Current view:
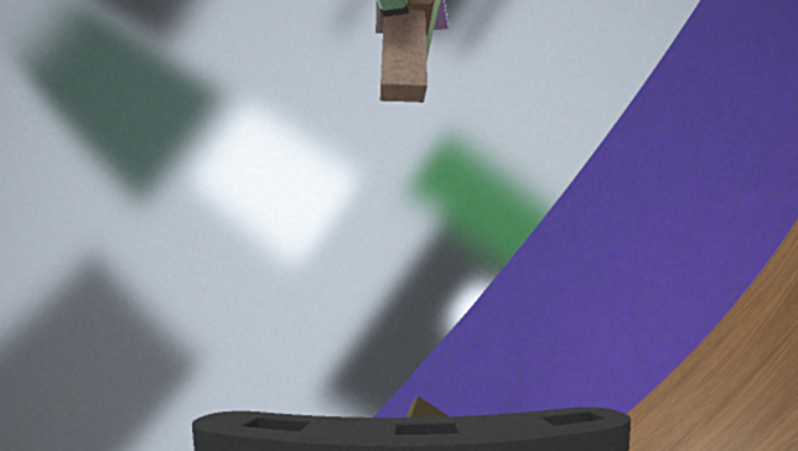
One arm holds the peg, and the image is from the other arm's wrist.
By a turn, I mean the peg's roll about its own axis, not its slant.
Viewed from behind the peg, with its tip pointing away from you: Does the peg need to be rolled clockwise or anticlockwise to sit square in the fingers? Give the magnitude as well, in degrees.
15 degrees clockwise

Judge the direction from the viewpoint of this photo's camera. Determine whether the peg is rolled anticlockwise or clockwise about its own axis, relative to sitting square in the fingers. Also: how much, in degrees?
15 degrees clockwise

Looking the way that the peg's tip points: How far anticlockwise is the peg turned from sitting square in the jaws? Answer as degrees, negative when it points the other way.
15
